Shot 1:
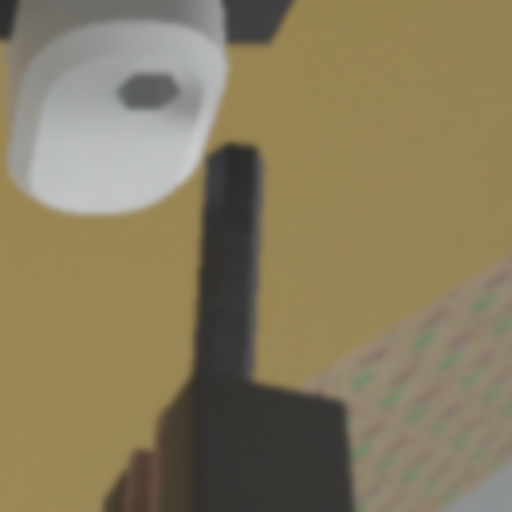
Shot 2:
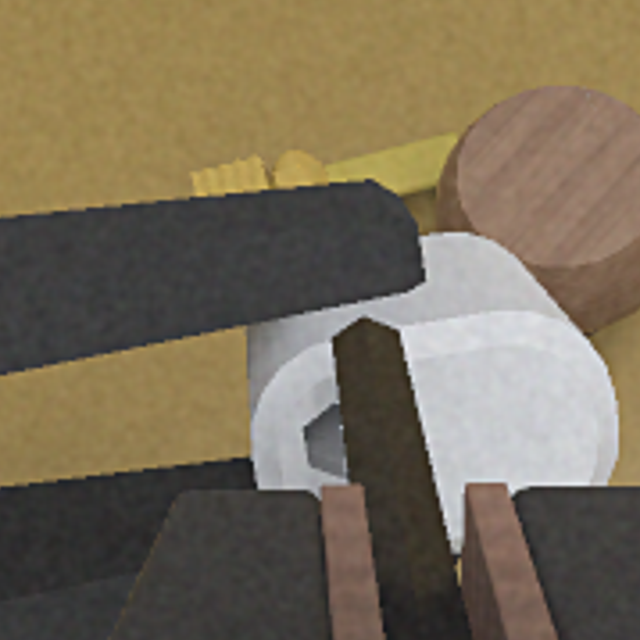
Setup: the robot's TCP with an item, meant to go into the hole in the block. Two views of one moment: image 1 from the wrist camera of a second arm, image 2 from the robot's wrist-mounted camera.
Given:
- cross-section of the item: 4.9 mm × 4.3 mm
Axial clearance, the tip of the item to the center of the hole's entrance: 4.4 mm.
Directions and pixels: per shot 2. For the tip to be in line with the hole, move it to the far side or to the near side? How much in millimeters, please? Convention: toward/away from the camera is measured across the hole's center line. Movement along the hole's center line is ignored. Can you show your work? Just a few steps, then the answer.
Shot 2: tip at x=366, y=349, hole at x=341, y=441
Shot 1: tip at x=235, y=157, hole at x=147, y=91
Let g be the gap along the axis, d the offset away from shot 2's camera, and s the offset to the right in shot 2
s ≈ 3.2 mm
In shot 2 it looks -5.2 mm out along the axis: 0.35 g + 0.94 d - 0.04 s = -5.2
In shot 1 it looks 5.9 mm out along the axis: 0.8 g - 0.07 d + 0.6 s = 5.9
Solving: g = 4.4 mm, d = -7.0 mm
=> 7.0 mm to the far side
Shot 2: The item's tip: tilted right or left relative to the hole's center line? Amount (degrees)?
3 degrees right
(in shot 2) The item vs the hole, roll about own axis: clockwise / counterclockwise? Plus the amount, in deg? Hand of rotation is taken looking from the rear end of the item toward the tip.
2 degrees clockwise
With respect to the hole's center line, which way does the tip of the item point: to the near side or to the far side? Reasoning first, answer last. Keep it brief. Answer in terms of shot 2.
Tip at x=366, y=349
20 mm back along its center line: x=396, y=511
If it were straight, that would be at x=405, y=463
The difference has a component of 45.5 px to the far side
At about 18.79 px/mm, that's 45.5 / 18.79 = 2.4 mm
Its rear end leans asin(2.4 / 20) = 7° that way, so its tip points to the near side
=> near side
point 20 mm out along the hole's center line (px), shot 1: x=161, y=307
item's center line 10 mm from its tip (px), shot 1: x=229, y=259
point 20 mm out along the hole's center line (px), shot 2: x=370, y=569
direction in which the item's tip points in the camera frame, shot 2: [0.02, -0.33, 0.94]
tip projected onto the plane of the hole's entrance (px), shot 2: x=360, y=330
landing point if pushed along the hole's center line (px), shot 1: x=231, y=112
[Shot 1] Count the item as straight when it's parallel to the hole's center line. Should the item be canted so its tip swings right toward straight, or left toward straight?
Left
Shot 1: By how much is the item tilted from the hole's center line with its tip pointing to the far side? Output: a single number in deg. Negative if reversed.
4
